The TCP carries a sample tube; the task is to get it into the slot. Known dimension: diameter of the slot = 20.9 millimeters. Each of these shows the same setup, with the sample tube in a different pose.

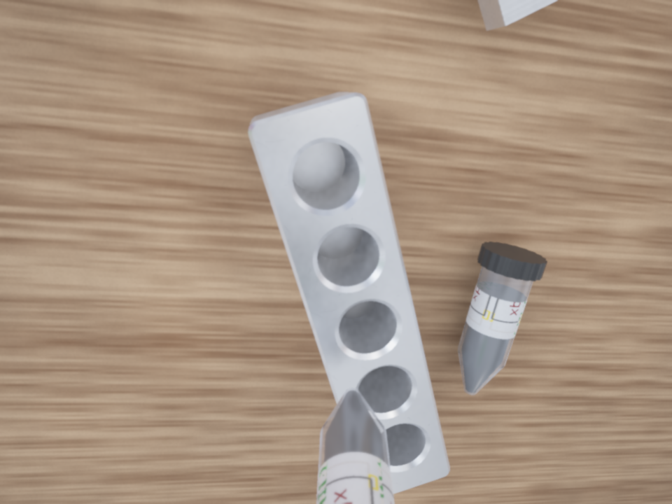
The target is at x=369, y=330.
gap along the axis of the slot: 0.0123 m

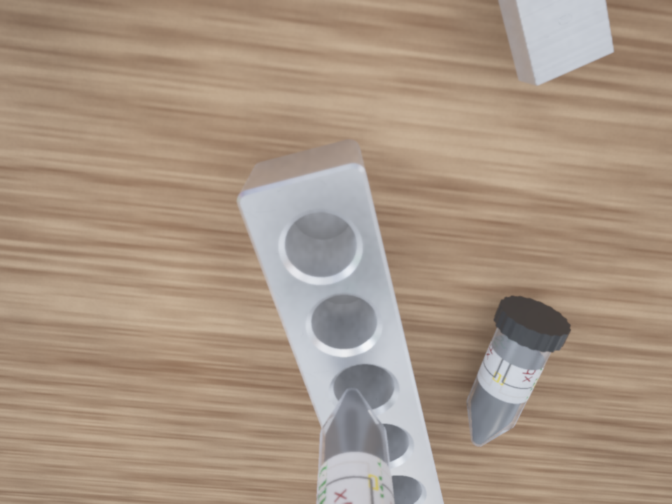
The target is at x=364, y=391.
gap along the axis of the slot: 0.0020 m

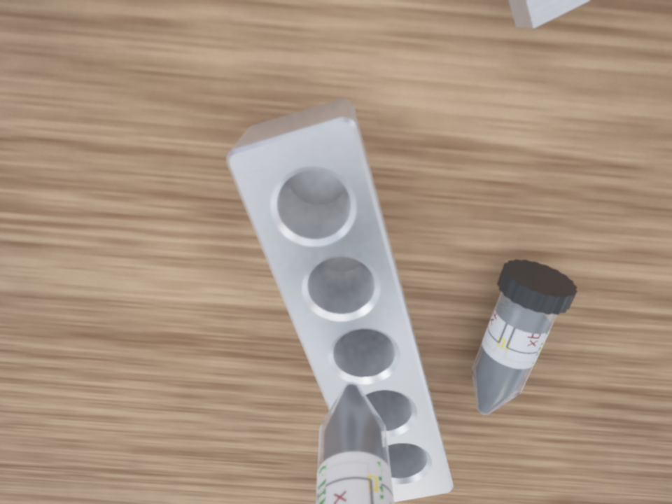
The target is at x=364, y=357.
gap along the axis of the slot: 0.0059 m

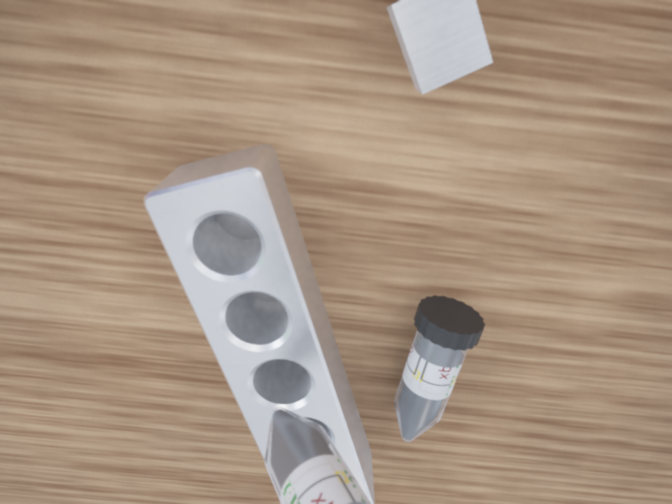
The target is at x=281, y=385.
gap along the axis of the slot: 0.0125 m

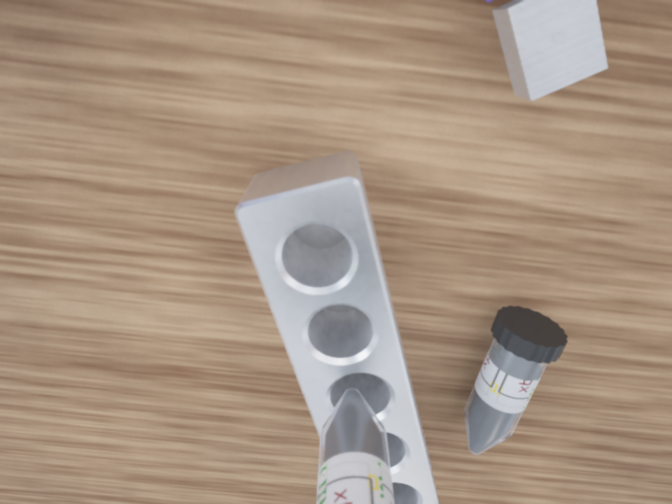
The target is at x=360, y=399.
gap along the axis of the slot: 0.0021 m

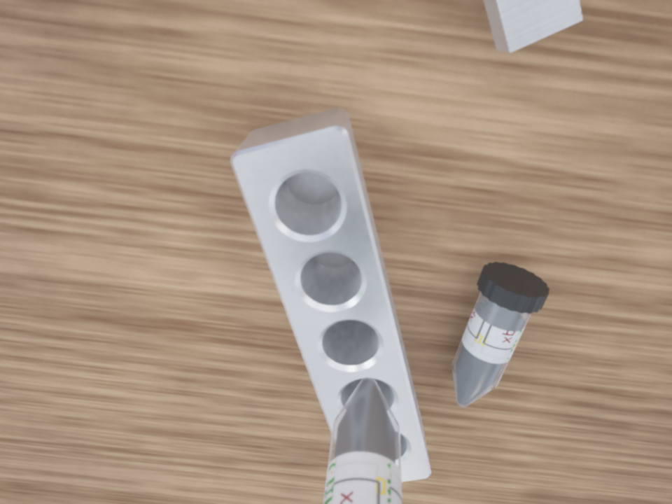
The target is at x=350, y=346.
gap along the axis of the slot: 0.0178 m

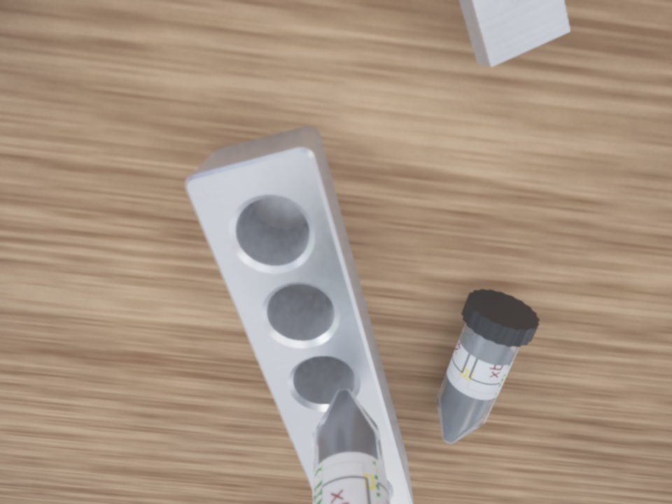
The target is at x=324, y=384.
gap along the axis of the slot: 0.0003 m

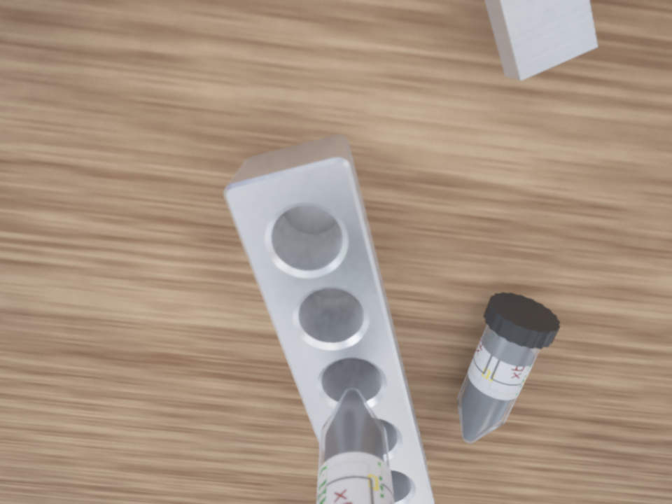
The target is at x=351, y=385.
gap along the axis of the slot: 0.0038 m
